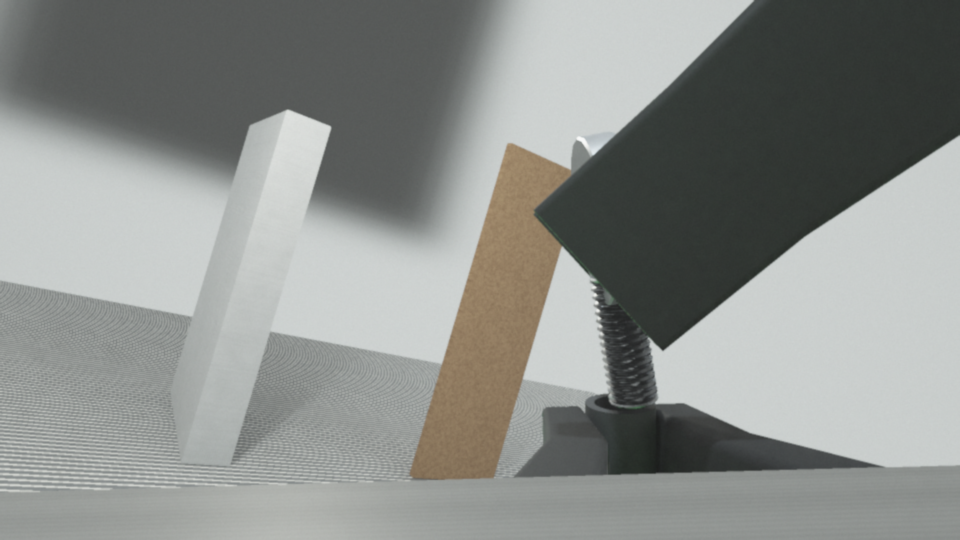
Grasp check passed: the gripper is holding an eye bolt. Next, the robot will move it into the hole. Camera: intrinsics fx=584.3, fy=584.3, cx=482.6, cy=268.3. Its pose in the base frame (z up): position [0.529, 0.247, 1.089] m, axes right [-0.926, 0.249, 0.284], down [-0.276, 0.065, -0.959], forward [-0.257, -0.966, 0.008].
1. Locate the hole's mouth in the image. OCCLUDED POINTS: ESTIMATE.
(620, 402)
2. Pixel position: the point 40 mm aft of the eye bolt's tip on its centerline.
(594, 150)
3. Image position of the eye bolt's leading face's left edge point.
(609, 402)
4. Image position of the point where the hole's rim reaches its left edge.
(594, 401)
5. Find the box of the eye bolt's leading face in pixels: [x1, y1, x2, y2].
[610, 390, 658, 410]
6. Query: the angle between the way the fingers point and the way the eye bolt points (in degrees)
58°
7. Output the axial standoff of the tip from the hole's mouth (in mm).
1.5 mm
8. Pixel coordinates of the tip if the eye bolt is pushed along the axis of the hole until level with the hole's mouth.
(634, 409)
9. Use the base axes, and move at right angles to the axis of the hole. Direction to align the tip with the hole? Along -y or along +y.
-y
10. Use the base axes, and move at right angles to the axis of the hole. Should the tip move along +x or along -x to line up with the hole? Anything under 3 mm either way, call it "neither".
neither
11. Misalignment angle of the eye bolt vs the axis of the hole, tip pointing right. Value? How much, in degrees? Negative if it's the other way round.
8
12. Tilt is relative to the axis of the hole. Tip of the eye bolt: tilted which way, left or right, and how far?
8° to the right
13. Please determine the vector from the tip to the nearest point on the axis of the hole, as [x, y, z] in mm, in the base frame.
[0.5, -3.8, -0.2]
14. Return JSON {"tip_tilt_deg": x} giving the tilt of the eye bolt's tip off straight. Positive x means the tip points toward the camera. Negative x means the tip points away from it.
{"tip_tilt_deg": -6}
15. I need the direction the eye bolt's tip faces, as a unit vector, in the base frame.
[-0.47, -0.02, -0.88]
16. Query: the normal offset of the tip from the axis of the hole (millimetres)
3.8 mm
